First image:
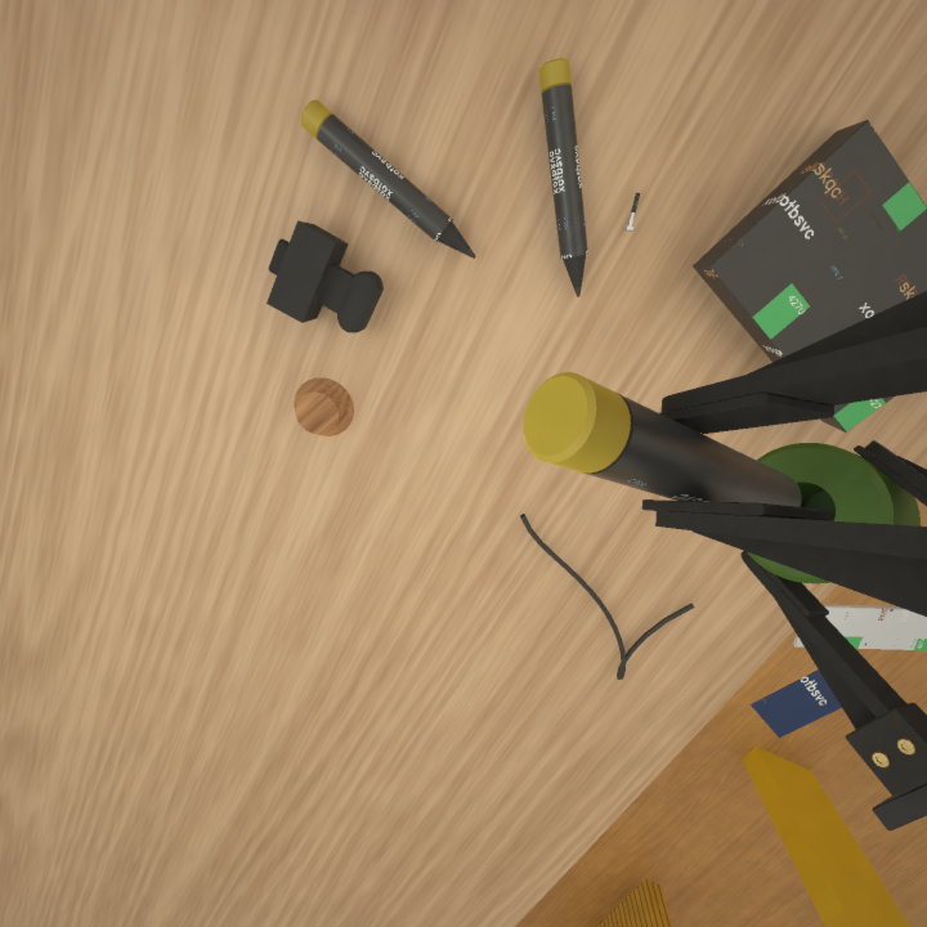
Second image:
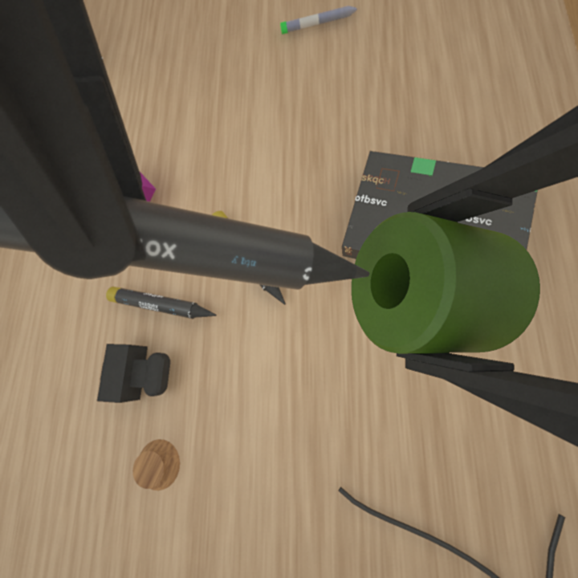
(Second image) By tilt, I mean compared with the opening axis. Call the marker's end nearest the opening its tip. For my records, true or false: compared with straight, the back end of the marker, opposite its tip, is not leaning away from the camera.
False
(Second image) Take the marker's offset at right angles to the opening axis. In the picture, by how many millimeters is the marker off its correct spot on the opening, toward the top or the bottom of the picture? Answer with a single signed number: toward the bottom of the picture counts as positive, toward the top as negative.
-1.4 mm
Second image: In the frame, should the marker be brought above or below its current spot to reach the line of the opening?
Below
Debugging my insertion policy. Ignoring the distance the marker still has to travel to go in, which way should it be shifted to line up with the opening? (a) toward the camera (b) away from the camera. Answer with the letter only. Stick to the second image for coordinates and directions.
b
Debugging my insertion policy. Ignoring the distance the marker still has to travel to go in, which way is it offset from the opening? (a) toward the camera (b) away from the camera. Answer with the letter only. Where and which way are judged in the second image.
a
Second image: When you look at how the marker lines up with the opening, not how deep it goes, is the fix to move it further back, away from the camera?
Yes
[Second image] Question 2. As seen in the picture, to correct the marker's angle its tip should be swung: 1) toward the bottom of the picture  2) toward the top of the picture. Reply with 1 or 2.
2
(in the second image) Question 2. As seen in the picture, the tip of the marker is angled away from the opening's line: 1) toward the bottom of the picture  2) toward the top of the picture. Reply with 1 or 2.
1
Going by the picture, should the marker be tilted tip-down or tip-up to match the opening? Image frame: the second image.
tip-up
